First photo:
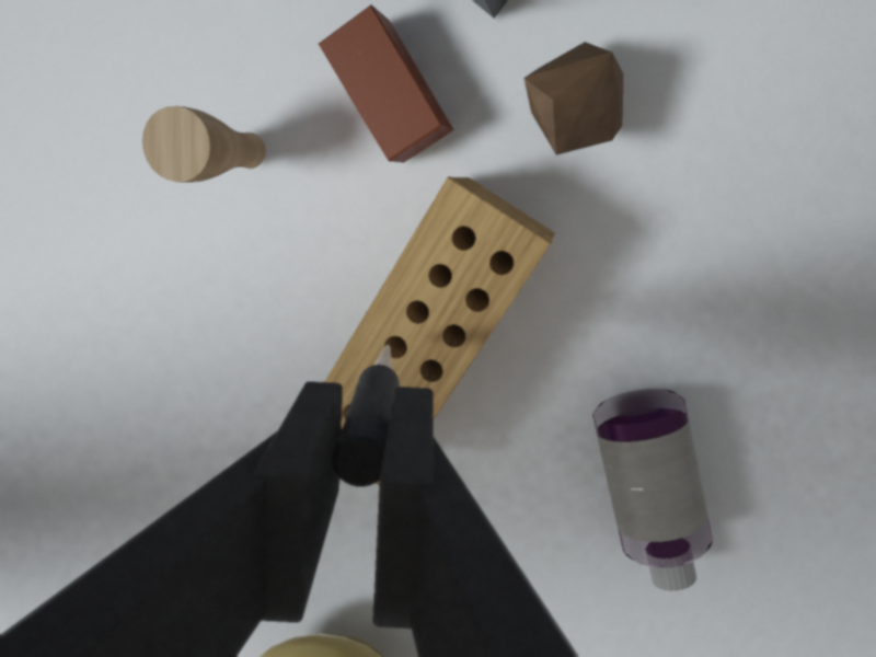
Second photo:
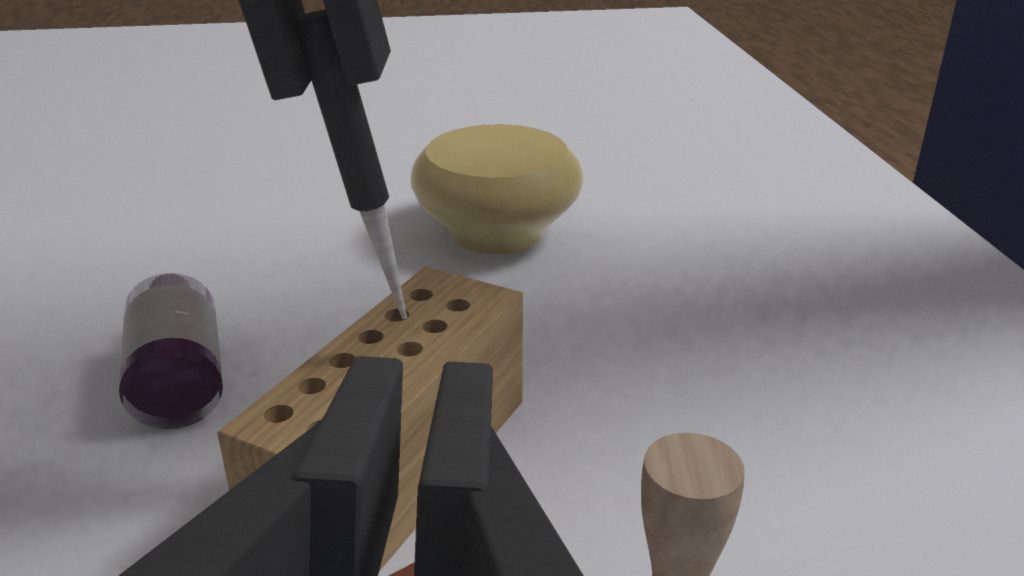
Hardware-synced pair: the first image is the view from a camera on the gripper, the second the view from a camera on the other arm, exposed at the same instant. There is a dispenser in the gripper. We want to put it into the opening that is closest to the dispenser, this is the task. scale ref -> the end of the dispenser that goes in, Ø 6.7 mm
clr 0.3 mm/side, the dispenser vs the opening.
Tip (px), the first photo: (387, 347)
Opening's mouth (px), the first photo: (395, 347)
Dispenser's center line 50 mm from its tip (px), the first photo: (373, 404)
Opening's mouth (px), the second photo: (409, 349)
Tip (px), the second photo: (404, 317)
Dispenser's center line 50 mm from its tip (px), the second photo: (353, 145)
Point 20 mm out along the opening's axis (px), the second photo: (405, 287)
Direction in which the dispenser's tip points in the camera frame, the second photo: [0.19, 0.85, 0.49]
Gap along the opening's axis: 12.1 mm
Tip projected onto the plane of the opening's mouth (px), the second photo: (407, 354)
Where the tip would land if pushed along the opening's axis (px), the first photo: (397, 338)
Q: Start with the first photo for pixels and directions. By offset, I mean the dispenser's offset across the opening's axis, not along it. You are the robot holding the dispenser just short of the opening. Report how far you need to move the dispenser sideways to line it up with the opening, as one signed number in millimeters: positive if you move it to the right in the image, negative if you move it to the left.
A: -0.6 mm
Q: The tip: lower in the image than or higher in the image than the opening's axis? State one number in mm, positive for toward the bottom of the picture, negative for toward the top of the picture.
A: -2.8
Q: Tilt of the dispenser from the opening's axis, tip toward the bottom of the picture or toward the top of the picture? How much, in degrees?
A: Up, 1°
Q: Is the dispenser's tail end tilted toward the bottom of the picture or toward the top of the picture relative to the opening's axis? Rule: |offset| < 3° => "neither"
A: neither
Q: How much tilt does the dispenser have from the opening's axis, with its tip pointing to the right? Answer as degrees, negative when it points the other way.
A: -11
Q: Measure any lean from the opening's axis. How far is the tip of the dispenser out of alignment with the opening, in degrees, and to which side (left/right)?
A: 11 degrees, left
